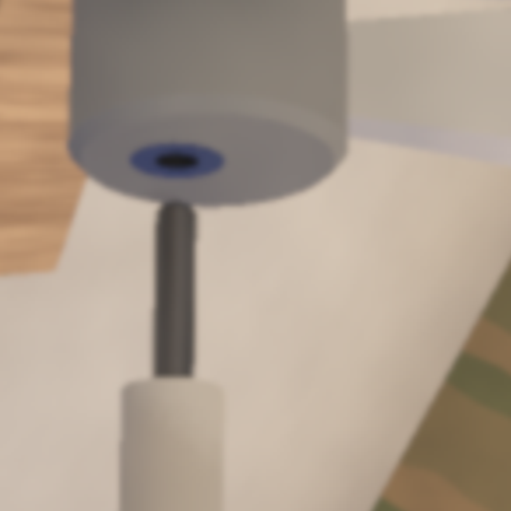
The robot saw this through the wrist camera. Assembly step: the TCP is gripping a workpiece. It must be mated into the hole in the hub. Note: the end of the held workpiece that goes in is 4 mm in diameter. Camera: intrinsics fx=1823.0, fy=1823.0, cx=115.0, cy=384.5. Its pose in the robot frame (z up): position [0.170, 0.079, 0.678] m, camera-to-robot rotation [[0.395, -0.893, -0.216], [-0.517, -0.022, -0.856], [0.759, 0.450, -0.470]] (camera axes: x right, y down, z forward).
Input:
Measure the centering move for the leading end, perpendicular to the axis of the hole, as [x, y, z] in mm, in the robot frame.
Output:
[0.0, 0.0, 0.0]
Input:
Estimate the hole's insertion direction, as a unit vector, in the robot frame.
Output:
[0.82, -0.21, -0.53]
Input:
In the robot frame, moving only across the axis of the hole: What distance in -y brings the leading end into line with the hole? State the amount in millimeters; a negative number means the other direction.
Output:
0.0
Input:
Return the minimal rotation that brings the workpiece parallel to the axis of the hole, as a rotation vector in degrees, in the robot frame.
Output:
[0, 0, 0]
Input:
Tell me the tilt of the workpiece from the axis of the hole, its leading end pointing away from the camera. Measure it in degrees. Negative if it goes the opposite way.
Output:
0
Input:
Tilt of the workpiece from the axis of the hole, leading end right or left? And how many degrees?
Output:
0 degrees
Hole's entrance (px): [177, 160]
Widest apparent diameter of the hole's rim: 45 px
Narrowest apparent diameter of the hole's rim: 17 px
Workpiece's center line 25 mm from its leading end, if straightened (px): [171, 465]
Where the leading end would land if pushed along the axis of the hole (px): [177, 160]
